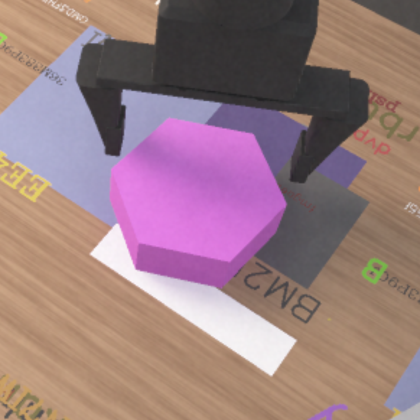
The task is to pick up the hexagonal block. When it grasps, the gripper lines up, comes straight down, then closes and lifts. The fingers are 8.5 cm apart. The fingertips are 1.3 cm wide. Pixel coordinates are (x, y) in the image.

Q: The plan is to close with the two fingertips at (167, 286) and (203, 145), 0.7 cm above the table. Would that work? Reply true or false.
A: true
